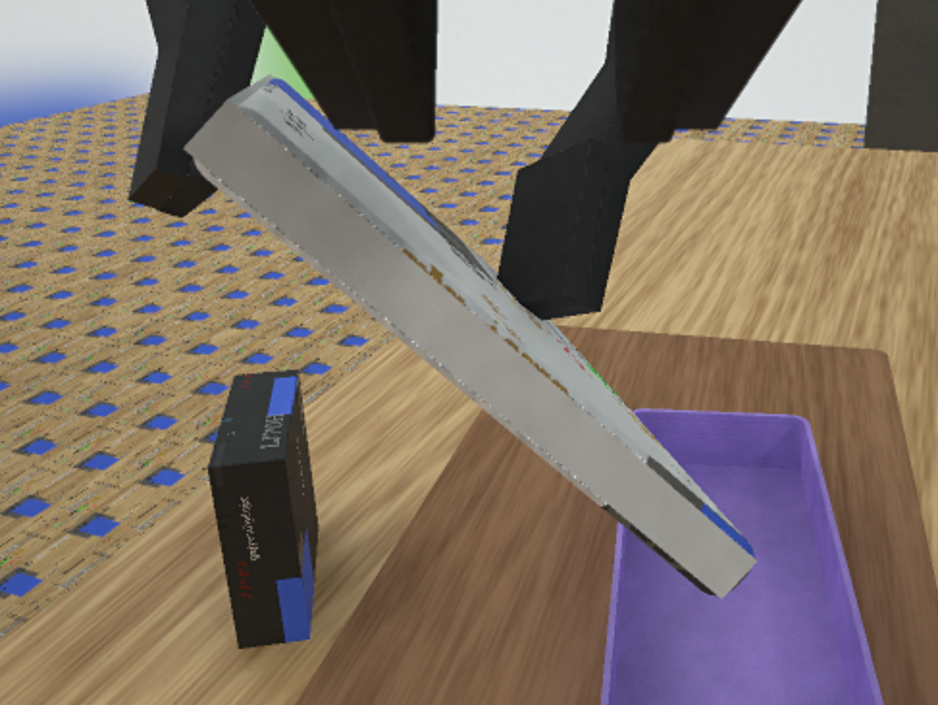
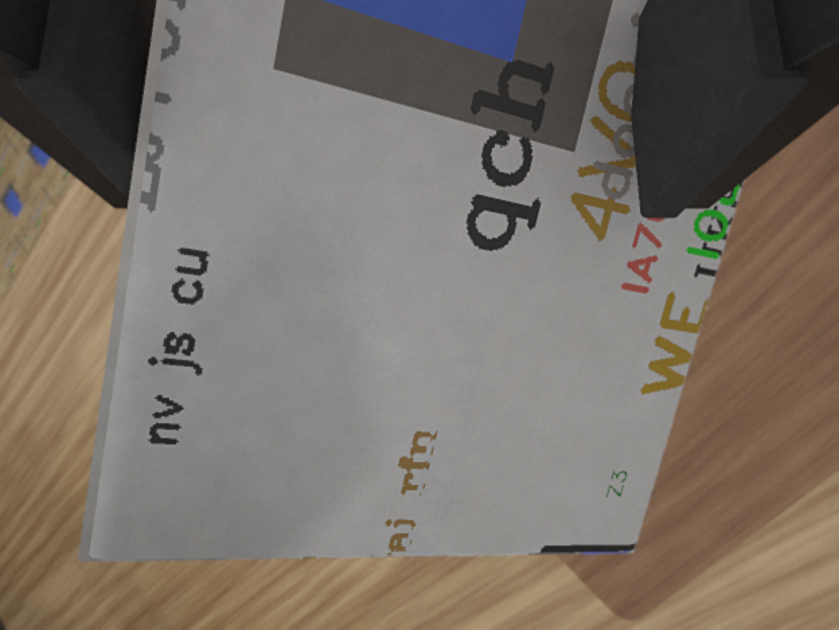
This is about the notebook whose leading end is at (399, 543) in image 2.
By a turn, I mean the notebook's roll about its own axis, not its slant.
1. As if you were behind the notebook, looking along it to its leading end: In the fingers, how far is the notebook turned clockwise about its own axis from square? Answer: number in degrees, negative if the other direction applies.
-21
